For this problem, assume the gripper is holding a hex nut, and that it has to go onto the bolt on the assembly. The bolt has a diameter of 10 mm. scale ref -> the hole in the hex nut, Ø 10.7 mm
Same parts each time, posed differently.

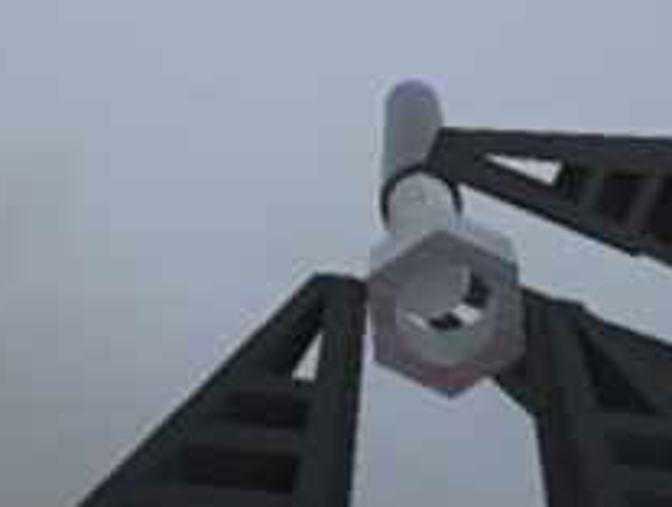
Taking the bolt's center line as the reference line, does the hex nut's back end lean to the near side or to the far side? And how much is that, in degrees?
Far side, 3°
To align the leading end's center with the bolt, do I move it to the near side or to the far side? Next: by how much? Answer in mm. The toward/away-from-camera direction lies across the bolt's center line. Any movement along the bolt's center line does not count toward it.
Far side, 1.2 mm
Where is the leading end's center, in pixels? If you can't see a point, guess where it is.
(443, 284)

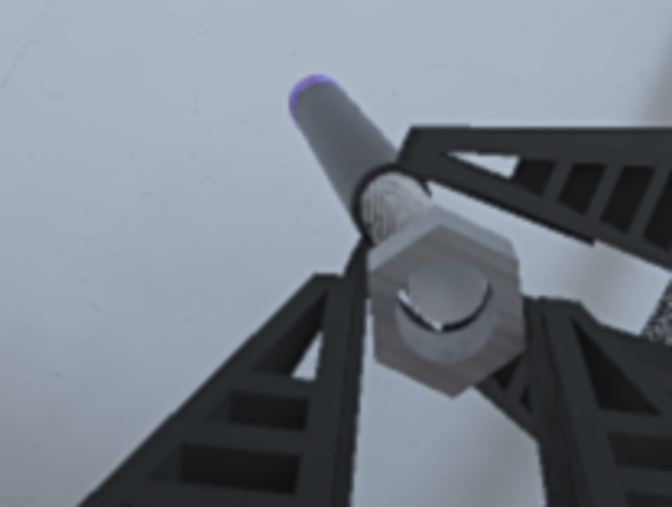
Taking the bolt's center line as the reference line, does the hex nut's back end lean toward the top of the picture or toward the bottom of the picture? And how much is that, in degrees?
Up, 1°
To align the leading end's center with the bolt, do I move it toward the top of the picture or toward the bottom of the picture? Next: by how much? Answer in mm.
Down, 1.2 mm
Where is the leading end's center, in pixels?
(443, 285)

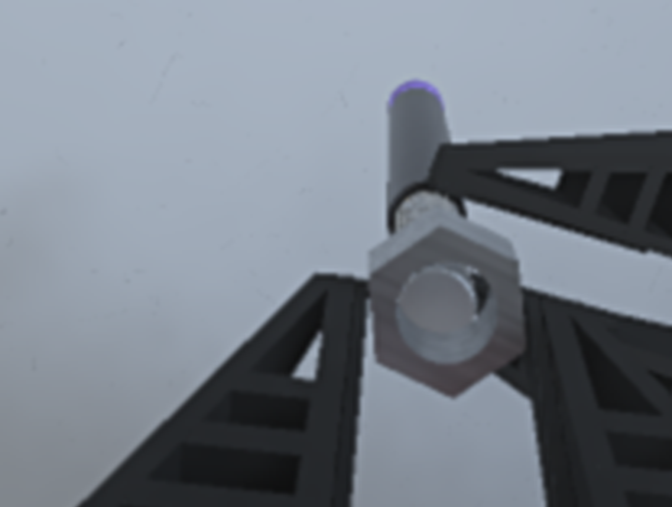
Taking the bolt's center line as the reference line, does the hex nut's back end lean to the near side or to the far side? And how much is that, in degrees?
Near side, 1°
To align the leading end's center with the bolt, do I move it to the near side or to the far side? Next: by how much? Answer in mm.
Far side, 5.6 mm
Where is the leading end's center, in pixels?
(442, 285)

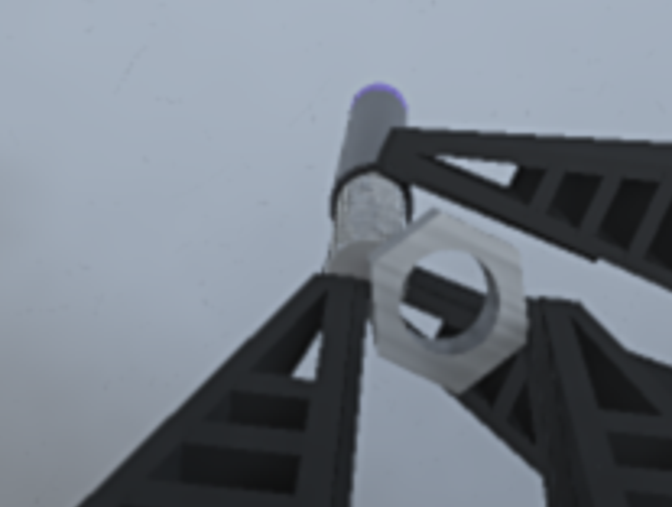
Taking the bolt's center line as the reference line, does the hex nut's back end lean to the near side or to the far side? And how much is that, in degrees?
Near side, 9°
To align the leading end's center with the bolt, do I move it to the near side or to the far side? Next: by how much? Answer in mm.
Near side, 1.0 mm
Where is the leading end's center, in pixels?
(439, 290)

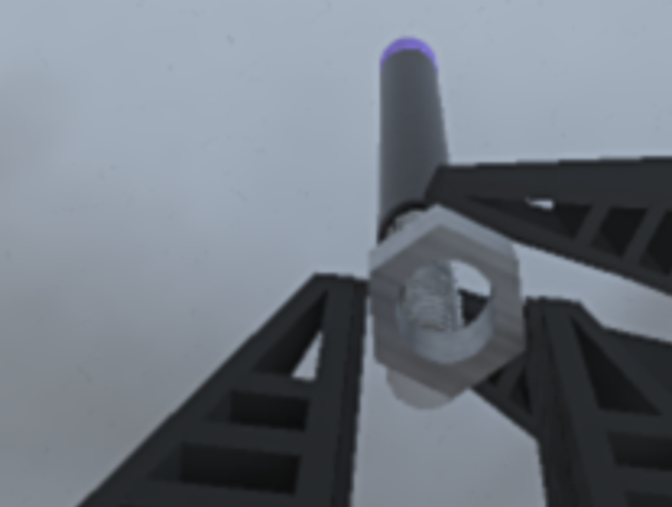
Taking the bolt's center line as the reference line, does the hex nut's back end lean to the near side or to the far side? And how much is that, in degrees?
Near side, 10°
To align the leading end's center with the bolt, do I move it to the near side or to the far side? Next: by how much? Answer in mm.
Far side, 12.3 mm
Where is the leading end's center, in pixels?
(443, 285)

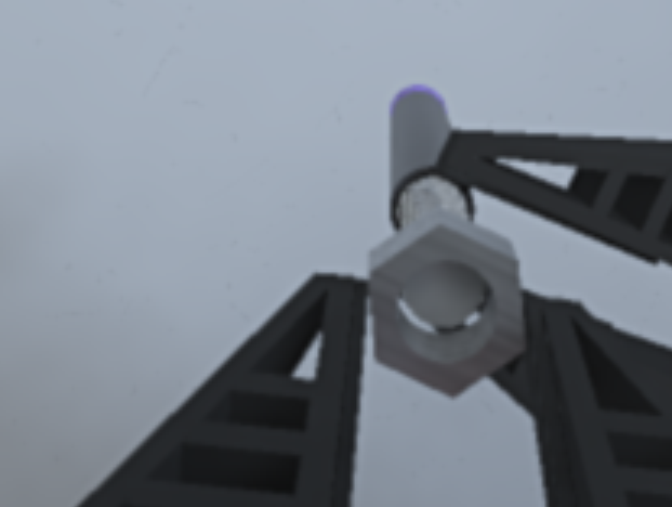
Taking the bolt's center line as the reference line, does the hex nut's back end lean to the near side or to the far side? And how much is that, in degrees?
0°
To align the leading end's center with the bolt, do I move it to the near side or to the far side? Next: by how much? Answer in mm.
0.0 mm
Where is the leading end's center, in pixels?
(443, 285)

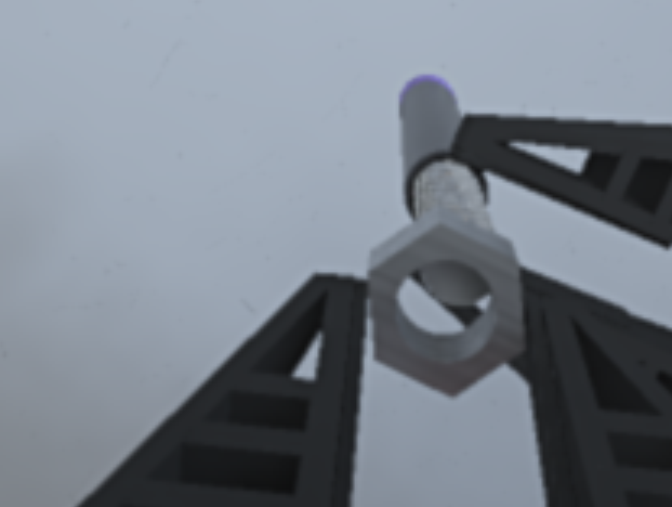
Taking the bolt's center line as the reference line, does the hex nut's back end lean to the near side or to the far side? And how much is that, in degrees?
Near side, 1°
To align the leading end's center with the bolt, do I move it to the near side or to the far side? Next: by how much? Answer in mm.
Near side, 1.8 mm
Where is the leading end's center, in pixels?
(443, 286)
